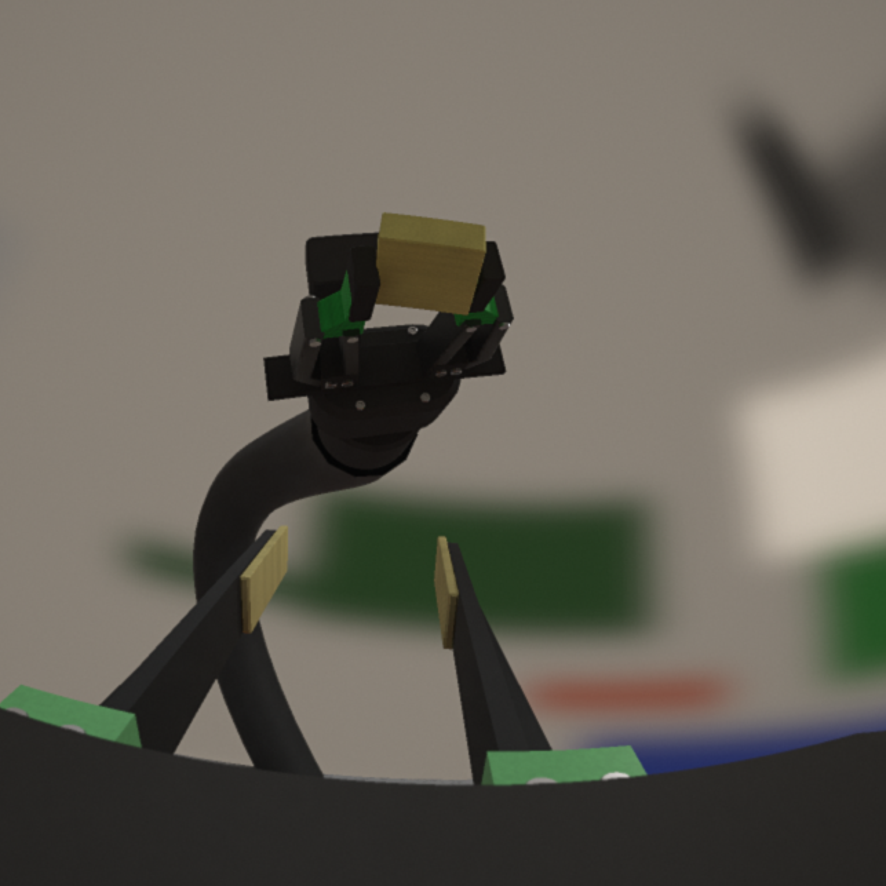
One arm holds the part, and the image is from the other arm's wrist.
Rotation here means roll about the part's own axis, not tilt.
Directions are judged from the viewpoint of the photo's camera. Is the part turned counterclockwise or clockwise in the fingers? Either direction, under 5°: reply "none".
clockwise
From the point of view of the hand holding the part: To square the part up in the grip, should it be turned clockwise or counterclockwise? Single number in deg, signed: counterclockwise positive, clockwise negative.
-16
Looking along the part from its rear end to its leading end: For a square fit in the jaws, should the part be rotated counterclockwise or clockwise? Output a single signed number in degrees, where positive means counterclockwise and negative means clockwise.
-16
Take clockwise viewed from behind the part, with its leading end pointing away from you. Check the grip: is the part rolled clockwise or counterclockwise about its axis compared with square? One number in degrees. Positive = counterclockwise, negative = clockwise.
16
